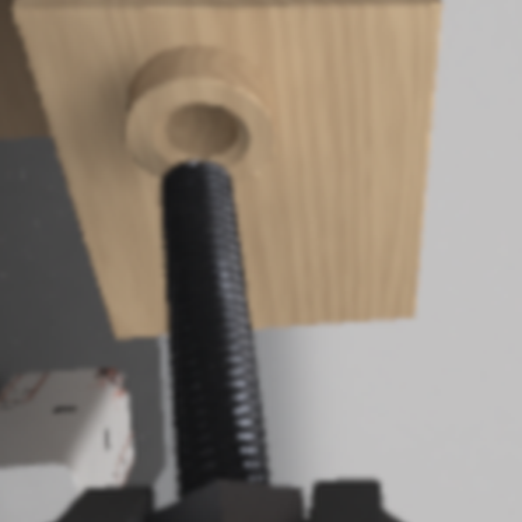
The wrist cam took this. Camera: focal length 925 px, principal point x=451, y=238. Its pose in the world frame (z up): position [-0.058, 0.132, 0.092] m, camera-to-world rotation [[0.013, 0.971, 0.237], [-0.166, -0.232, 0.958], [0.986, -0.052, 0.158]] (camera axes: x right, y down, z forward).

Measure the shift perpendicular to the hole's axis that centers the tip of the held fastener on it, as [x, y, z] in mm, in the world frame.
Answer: [-1.7, -1.2, 0.9]
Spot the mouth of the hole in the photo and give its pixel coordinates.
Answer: x=202, y=138
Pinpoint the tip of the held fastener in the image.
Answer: x=196, y=183
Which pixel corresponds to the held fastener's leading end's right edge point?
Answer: x=231, y=183
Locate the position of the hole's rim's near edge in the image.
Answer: x=203, y=111
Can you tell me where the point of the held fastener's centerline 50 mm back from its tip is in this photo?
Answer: x=221, y=450
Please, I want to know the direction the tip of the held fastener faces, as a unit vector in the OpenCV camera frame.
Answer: [-0.24, -0.73, 0.64]
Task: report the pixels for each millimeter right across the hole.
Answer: 6.1
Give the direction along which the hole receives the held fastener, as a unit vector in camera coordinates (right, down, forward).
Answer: [-0.14, -0.74, 0.66]
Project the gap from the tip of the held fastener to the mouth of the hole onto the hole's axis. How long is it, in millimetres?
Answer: 8.6 mm
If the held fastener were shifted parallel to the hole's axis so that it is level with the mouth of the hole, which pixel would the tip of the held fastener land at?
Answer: x=198, y=148
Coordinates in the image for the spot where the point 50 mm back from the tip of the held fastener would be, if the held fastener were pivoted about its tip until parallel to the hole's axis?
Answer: x=181, y=455
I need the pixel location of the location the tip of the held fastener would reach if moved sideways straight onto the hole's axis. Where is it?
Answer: x=200, y=174
